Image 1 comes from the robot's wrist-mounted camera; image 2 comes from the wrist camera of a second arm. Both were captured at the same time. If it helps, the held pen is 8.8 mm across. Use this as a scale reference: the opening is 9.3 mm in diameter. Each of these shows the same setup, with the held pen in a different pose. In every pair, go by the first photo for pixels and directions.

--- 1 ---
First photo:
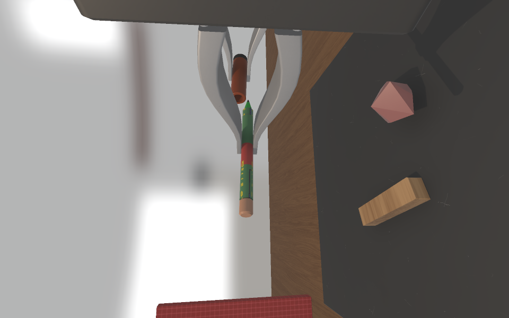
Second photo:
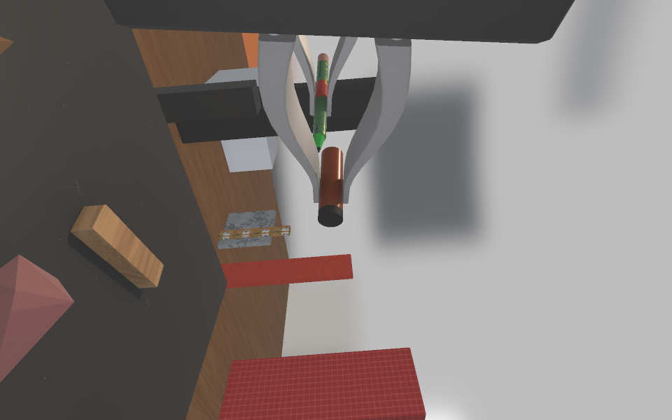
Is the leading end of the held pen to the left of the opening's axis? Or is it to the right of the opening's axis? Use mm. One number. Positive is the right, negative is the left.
8.6
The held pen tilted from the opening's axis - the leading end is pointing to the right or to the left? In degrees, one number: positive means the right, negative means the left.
0
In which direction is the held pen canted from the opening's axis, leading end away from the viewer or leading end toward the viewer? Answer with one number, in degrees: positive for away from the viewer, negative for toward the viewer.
4
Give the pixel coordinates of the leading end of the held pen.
(248, 100)
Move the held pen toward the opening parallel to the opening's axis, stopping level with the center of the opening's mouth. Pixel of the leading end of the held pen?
(248, 99)
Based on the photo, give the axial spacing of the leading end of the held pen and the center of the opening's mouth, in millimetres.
1.4 mm

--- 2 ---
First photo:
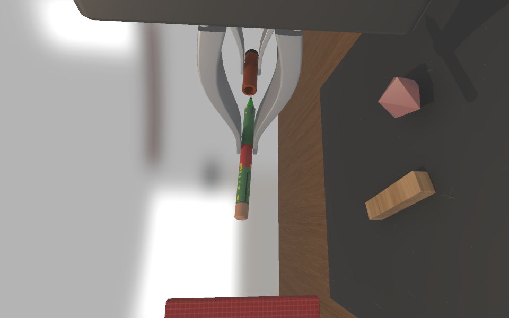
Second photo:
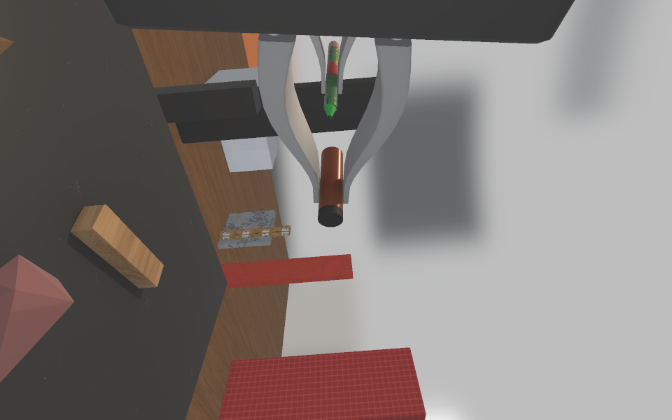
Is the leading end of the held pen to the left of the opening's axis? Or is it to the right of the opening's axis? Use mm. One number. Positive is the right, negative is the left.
2.0
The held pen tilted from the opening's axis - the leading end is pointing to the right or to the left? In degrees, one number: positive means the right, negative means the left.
1
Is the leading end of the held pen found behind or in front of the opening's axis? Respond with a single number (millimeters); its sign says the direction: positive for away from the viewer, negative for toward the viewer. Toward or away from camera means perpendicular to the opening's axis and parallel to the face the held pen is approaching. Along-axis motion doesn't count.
-11.4
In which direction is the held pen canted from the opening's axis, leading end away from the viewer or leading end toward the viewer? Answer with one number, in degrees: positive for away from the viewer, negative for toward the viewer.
-2
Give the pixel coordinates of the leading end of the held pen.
(251, 96)
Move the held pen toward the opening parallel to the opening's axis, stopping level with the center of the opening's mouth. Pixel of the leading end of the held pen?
(252, 81)
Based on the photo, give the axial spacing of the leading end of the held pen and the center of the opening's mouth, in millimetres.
19.3 mm

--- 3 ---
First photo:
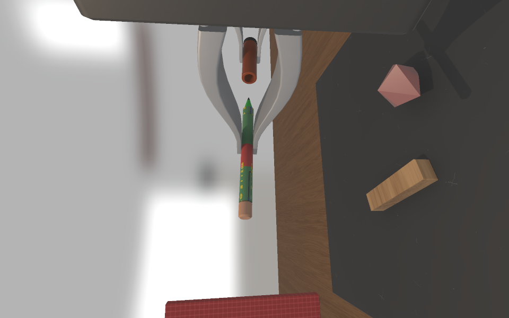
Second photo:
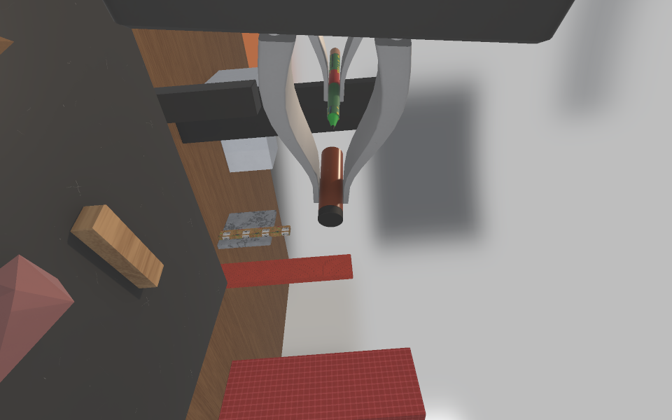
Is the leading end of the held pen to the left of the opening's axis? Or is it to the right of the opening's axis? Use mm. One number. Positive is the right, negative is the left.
0.0
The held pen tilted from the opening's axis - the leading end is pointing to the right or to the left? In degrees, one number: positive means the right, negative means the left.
0
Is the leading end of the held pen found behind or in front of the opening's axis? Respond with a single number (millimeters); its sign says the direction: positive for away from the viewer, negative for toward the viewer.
0.0
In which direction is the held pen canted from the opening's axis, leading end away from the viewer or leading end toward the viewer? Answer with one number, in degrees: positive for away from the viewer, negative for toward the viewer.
0
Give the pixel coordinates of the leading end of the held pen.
(248, 97)
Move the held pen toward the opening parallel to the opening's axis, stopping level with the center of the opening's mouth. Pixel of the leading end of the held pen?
(249, 78)
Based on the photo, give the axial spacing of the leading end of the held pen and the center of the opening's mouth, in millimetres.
24.0 mm

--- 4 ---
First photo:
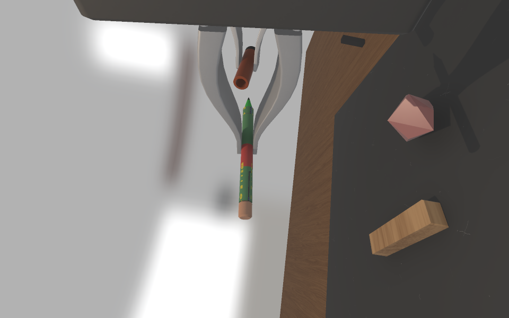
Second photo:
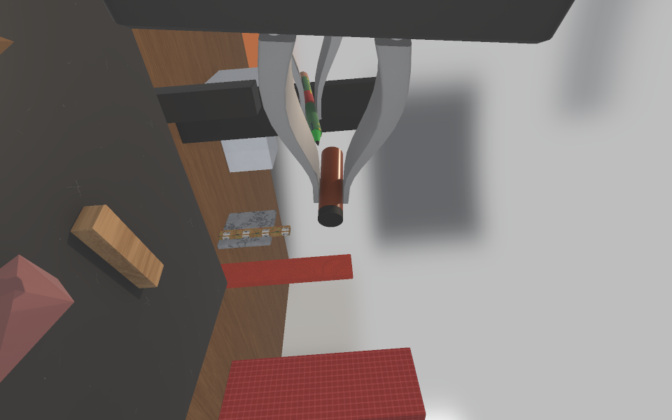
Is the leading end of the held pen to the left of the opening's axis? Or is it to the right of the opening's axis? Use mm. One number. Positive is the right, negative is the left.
10.2
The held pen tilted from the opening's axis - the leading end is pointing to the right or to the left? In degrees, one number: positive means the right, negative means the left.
-11
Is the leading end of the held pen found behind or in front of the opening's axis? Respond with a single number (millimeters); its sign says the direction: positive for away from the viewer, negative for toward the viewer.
1.6
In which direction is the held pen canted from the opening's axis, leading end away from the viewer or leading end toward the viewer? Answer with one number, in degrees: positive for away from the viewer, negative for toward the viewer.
-4
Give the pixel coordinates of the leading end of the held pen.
(248, 97)
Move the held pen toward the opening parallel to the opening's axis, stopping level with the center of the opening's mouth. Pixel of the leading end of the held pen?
(251, 88)
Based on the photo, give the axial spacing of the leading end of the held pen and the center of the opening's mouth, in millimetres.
12.8 mm
